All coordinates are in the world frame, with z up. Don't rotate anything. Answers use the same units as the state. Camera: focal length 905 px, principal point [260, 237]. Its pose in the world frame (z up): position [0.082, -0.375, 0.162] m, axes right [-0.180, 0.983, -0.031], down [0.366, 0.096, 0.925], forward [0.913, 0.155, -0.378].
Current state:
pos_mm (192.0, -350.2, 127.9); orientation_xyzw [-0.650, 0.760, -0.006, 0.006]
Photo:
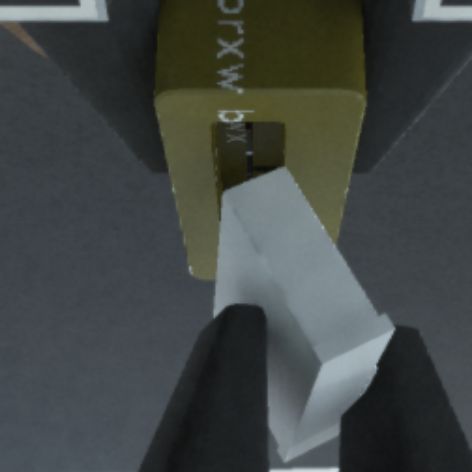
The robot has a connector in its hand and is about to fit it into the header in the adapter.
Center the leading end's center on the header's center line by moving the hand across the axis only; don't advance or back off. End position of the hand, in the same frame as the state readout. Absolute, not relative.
(188.9, -350.0, 127.9)
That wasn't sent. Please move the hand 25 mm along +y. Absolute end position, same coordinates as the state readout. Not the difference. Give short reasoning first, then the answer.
Now at (192.0, -350.2, 127.9)
Move by (0.0, 25.0, 0.0)
x: 192.0 + 0.0 = 192.0
y: -350.2 + 25.0 = -325.2
z: 127.9 + 0.0 = 127.9
Answer: (192.0, -325.2, 127.9)
